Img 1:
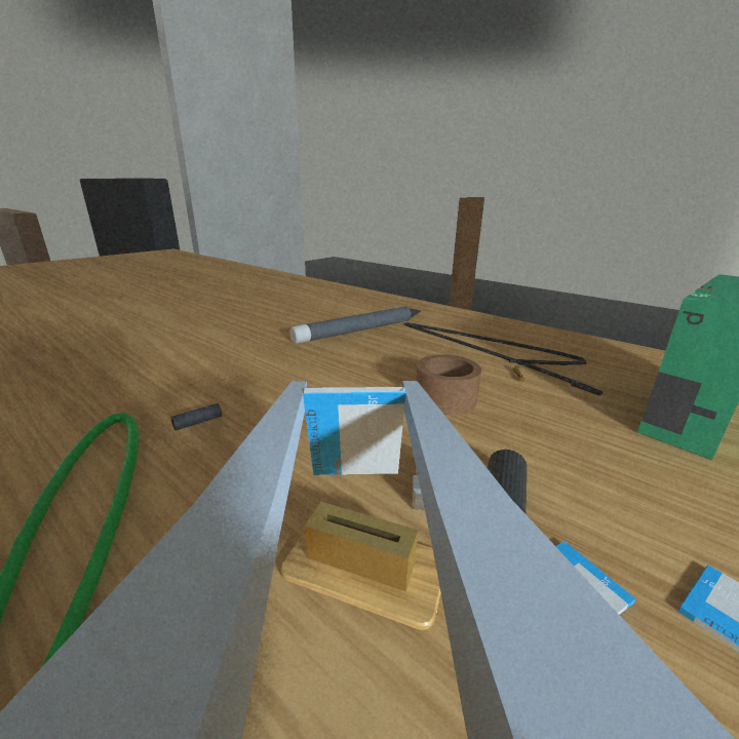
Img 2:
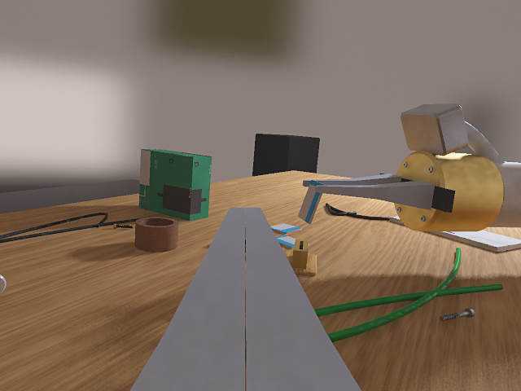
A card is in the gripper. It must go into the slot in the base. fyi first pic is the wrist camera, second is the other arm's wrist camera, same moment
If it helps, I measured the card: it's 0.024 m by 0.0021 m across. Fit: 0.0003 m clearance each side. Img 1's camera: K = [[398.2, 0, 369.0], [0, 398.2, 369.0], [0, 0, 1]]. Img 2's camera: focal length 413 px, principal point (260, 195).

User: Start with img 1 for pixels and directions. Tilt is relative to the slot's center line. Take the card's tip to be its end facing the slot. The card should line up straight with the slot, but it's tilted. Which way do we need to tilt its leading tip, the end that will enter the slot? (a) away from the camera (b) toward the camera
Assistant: b
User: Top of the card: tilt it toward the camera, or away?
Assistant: Away
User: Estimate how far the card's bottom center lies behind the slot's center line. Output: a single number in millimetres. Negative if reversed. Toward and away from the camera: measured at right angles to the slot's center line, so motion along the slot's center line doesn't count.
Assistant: 1
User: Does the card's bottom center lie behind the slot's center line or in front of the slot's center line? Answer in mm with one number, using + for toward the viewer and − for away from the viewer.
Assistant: -1
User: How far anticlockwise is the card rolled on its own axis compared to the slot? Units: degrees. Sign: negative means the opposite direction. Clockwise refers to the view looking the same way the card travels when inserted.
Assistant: 22.6
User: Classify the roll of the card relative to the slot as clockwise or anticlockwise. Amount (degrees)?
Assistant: 22.6° anticlockwise
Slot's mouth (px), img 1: (361, 527)
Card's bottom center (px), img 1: (355, 471)
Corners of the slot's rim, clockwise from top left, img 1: (326, 513), (400, 536), (398, 542), (323, 519)
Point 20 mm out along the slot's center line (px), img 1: (361, 475)
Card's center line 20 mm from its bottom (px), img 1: (355, 424)
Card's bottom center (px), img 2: (303, 220)
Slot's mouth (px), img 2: (301, 245)
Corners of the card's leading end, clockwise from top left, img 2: (297, 216), (299, 217), (310, 224), (308, 223)
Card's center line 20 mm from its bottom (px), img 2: (312, 196)
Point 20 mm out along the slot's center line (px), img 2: (303, 220)
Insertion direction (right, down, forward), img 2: [-0.08, 0.98, 0.16]
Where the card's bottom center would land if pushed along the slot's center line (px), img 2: (301, 245)
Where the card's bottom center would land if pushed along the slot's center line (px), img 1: (355, 526)
